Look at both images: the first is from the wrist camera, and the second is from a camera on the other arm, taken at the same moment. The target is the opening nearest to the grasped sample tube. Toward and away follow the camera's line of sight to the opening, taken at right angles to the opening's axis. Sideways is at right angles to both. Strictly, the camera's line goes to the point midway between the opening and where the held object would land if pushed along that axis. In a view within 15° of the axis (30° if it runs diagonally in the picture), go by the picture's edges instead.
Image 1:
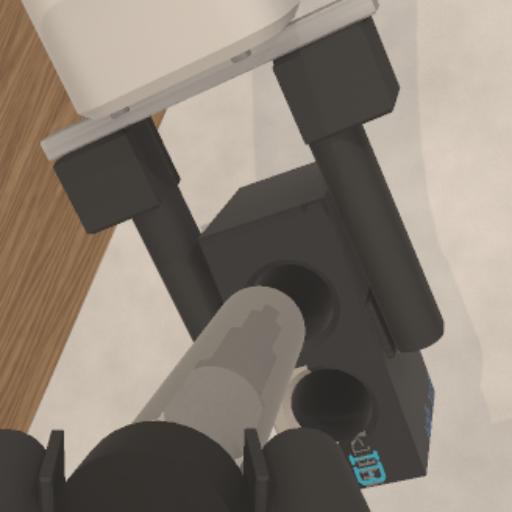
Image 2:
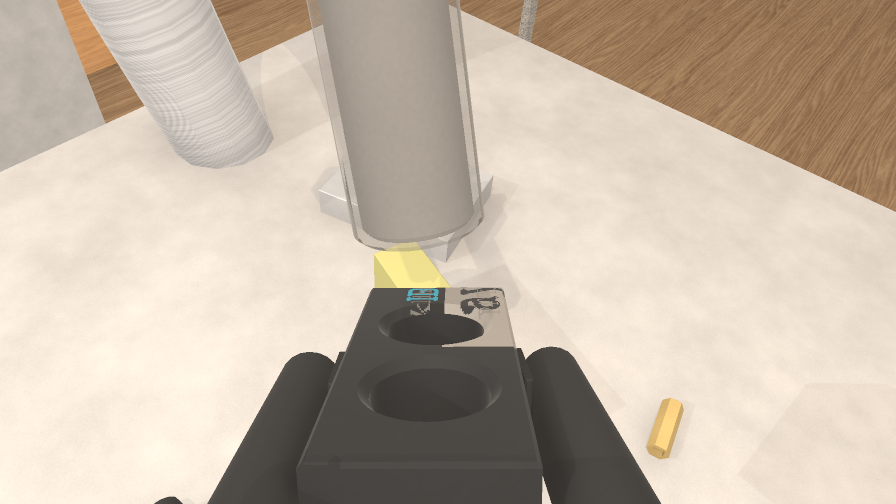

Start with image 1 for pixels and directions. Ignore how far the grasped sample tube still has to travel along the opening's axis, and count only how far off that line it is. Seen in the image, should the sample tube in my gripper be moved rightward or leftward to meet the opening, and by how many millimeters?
Rightward, 4.2 mm
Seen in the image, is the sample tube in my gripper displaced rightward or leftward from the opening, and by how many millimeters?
Leftward, 4.2 mm
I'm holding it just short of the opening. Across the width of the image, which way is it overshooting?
To the left.
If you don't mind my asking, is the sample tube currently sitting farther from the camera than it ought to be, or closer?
closer
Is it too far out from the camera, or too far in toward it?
Too far in toward the camera, 5.3 mm.
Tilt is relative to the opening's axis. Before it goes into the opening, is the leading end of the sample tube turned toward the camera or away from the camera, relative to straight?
away
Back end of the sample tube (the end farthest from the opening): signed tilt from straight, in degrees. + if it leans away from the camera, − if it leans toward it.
-10°
